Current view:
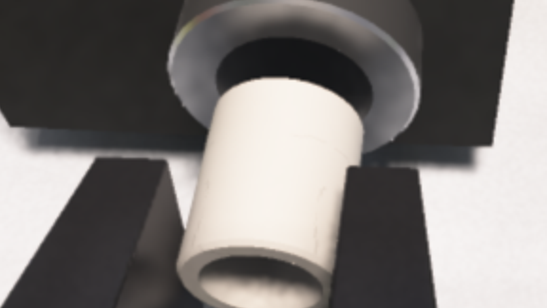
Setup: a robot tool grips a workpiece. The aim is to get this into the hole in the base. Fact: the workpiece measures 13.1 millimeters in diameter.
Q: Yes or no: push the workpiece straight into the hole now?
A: Yes. It's lined up and straight, so slide it straight in.
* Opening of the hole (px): (294, 91)
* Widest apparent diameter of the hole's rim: 159 px
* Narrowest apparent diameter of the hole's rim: 99 px
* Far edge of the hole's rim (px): (287, 137)
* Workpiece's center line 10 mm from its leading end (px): (272, 224)
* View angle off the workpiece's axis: 53°
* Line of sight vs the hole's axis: 51°
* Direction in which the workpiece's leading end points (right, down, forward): [0.05, -0.81, 0.58]
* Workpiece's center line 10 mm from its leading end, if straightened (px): (273, 224)
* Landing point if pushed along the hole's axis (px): (295, 92)
